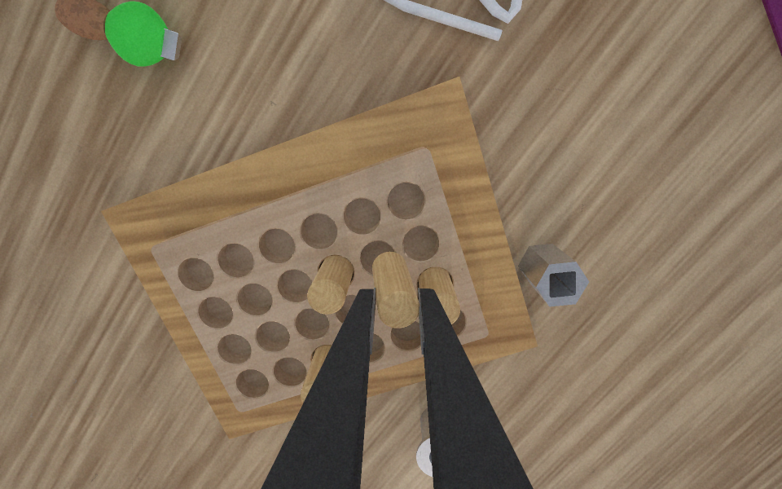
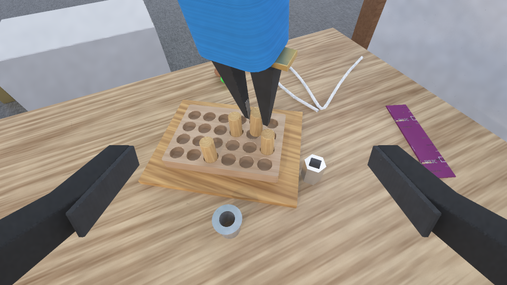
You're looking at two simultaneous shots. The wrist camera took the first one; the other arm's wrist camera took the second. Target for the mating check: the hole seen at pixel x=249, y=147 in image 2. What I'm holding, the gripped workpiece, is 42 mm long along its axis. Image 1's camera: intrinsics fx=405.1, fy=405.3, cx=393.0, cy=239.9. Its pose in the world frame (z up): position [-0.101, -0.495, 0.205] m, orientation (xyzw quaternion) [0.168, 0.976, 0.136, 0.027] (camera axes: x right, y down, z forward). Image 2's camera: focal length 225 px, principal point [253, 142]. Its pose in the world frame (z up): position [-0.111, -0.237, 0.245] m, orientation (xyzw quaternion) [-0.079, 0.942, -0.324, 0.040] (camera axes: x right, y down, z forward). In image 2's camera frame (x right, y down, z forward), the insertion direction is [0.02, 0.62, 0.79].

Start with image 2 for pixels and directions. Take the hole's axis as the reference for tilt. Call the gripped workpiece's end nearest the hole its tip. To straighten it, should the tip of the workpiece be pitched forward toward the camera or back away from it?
The tip should be pitched forward toward the camera.
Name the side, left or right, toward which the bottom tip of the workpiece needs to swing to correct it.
right
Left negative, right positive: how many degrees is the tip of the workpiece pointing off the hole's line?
-3°
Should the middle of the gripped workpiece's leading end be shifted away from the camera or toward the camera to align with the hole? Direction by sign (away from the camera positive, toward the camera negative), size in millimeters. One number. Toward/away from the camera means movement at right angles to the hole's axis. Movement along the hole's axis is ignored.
-18.7
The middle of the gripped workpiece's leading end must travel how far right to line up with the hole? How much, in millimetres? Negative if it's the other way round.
-9.2
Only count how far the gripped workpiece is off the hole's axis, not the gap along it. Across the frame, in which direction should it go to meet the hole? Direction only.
left
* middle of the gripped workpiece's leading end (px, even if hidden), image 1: [389, 266]
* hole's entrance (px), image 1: [393, 298]
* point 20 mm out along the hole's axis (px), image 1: [392, 315]
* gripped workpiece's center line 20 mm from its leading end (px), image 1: [393, 285]
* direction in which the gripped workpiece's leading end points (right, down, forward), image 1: [-0.11, -0.36, 0.93]
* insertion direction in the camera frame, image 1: [0.01, -0.28, 0.96]
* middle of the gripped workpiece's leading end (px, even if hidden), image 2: [255, 131]
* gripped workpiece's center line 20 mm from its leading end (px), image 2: [256, 123]
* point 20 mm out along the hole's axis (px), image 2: [249, 137]
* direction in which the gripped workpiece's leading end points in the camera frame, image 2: [-0.03, 0.51, 0.86]
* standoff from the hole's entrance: 8.8 mm
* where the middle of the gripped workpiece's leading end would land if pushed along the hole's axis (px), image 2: [256, 135]
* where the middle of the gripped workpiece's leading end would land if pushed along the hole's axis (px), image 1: [389, 261]
